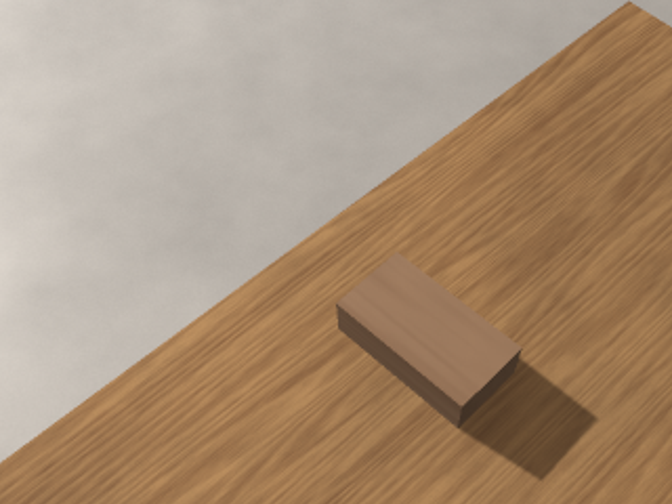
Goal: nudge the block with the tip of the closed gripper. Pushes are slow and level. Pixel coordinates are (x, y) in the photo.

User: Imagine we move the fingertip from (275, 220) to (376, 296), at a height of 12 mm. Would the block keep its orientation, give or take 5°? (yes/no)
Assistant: yes
